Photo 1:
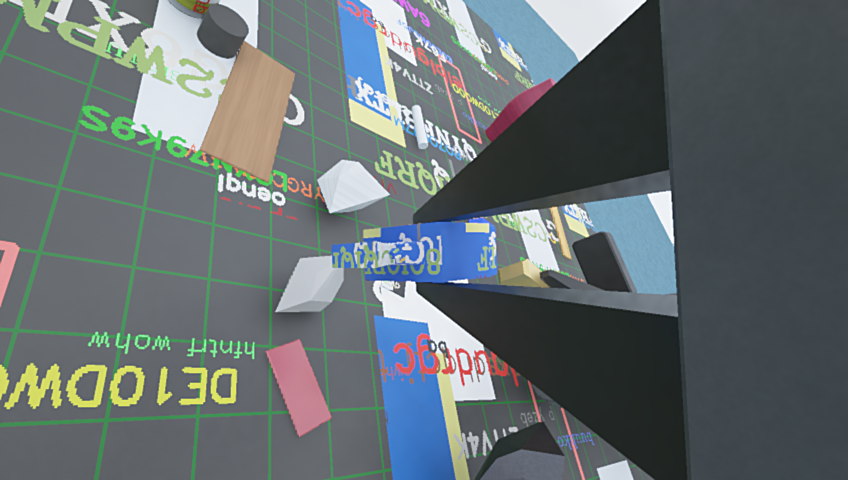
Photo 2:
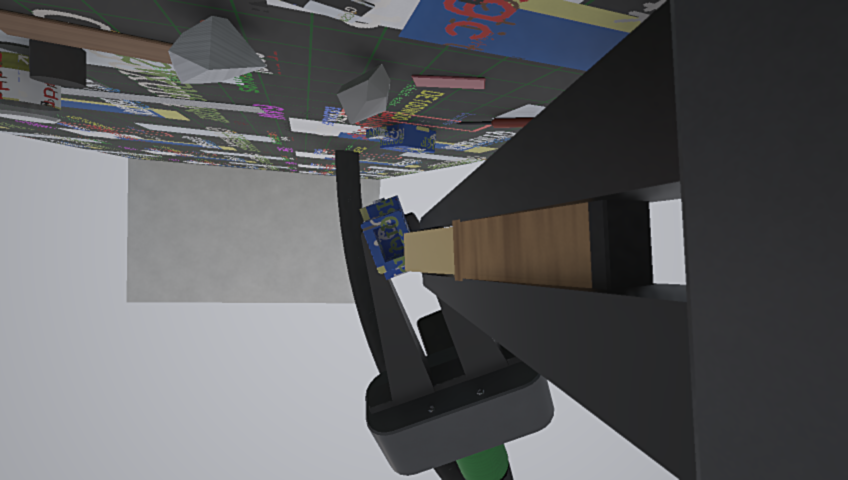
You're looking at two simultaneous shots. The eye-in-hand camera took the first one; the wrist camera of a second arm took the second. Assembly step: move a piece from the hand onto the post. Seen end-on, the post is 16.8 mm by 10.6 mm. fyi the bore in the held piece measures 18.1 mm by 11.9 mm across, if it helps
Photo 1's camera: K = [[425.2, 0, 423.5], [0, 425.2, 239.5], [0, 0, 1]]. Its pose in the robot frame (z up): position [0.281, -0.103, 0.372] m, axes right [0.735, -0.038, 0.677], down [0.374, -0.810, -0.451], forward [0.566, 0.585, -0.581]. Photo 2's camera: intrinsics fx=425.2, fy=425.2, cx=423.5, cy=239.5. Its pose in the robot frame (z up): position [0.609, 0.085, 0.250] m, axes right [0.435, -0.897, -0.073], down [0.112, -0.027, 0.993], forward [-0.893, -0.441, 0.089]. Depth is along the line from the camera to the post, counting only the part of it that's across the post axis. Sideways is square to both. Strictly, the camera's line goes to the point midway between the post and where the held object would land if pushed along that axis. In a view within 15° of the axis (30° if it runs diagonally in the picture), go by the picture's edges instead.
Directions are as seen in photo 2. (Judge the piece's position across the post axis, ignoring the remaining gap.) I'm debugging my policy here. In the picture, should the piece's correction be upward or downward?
Downward
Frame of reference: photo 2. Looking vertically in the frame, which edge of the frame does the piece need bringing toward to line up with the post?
The bottom edge
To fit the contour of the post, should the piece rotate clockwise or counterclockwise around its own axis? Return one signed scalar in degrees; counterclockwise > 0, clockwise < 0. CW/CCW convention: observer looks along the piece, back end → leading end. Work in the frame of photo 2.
+20
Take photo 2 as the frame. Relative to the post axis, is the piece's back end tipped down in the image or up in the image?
Up
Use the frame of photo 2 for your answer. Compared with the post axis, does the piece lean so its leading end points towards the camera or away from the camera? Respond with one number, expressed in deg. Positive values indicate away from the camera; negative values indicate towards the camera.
-25
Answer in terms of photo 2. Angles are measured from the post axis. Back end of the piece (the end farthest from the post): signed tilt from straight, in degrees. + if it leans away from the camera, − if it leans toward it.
25°
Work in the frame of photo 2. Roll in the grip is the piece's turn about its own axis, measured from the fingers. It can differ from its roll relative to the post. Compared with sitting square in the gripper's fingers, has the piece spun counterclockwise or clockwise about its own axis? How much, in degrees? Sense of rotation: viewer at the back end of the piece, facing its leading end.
0 degrees
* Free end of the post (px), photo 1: (511, 271)
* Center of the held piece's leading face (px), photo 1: (470, 250)
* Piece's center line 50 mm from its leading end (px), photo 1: (388, 254)
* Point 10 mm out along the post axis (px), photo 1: (501, 263)
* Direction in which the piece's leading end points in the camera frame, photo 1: [0.68, -0.01, 0.73]
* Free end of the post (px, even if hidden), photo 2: (413, 252)
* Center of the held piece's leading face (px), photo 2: (389, 242)
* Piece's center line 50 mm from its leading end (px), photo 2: (393, 231)
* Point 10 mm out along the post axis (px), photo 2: (404, 252)
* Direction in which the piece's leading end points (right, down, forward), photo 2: [0.03, 0.13, -0.99]
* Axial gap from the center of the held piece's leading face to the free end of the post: 28.1 mm
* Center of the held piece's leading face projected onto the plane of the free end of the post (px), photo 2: (412, 240)
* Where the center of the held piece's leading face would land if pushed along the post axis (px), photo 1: (501, 274)
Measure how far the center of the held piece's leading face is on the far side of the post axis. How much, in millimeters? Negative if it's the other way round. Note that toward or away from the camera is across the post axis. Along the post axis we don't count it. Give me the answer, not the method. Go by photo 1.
+3.5
